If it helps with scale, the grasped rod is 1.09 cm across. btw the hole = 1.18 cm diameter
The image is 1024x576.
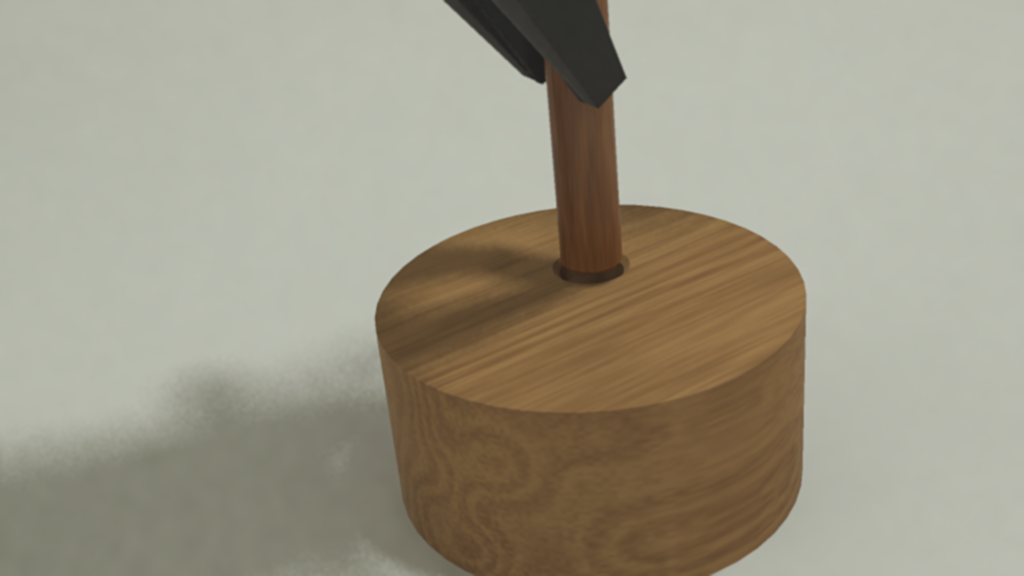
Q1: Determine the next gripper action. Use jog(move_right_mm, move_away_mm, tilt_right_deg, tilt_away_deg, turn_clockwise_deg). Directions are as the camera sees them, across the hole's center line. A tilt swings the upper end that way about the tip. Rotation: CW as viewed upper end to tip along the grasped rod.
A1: jog(-0.2, 3.0, 0, 0, 0)
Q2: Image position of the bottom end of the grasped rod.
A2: (591, 261)
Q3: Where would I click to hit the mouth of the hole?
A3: (591, 265)
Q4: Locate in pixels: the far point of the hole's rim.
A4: (590, 251)
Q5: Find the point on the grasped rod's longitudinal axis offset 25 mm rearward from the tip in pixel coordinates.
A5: (582, 127)
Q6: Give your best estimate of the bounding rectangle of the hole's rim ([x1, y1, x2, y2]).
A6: [558, 251, 623, 280]
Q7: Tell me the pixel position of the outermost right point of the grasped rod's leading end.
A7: (619, 259)
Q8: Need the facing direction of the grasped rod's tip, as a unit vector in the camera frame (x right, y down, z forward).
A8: [0.09, 0.88, 0.46]
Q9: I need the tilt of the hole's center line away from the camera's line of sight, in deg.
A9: 63.0 deg
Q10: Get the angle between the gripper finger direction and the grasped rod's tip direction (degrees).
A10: 32.5 deg
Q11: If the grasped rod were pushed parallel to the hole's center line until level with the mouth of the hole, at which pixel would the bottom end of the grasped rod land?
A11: (592, 273)
